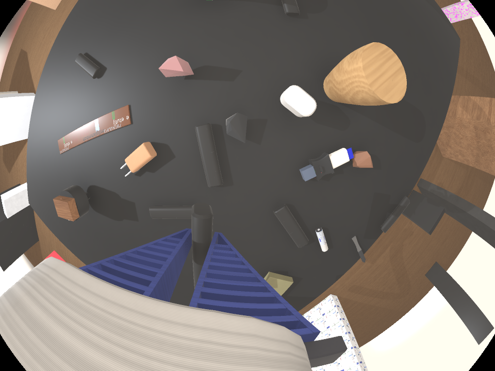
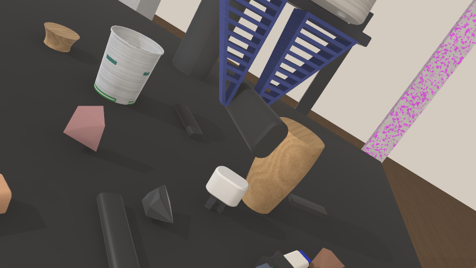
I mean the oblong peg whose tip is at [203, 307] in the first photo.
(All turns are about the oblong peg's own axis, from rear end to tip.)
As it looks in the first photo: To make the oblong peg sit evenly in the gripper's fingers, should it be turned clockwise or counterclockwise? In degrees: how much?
clockwise, 15 degrees
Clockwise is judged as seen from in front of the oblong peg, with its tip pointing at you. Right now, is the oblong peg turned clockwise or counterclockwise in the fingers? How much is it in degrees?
clockwise, 15 degrees
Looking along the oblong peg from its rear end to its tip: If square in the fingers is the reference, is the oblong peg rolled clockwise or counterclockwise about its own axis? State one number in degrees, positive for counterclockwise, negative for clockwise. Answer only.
15
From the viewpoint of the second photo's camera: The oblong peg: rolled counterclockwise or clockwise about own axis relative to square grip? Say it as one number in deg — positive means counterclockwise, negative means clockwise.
-15
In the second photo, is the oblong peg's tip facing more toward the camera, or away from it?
toward
